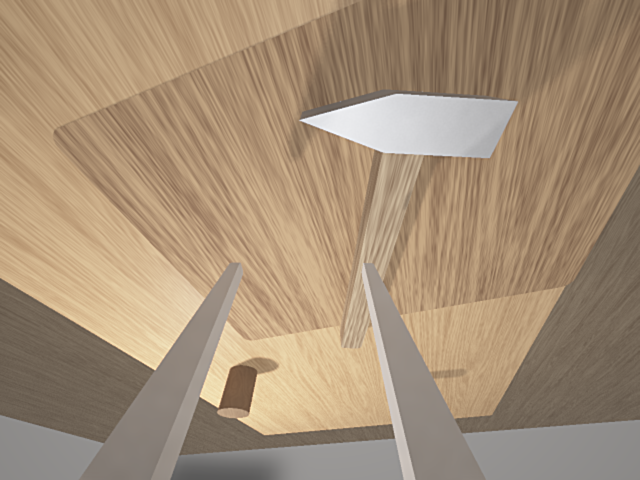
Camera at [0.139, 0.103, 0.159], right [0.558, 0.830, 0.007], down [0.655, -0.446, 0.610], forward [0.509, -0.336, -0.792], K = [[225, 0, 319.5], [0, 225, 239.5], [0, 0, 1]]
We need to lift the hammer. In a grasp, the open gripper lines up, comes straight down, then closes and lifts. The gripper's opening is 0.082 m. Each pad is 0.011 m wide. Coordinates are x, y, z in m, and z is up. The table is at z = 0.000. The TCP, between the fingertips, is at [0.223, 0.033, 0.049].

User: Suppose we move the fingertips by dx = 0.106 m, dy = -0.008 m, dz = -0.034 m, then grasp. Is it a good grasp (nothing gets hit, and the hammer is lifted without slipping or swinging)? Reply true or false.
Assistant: false

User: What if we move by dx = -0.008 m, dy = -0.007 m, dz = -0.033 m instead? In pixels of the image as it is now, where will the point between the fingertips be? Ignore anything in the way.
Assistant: [290, 235]

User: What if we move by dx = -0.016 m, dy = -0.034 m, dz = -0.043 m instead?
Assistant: [261, 236]

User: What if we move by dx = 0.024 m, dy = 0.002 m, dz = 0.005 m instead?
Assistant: [324, 290]

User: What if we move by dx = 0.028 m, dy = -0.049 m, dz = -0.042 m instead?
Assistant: [281, 274]

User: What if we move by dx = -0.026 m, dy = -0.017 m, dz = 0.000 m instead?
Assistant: [257, 253]

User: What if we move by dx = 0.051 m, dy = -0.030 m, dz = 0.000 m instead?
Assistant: [310, 317]

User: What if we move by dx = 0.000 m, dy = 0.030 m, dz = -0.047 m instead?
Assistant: [335, 210]

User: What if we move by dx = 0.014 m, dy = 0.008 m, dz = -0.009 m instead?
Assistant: [323, 265]
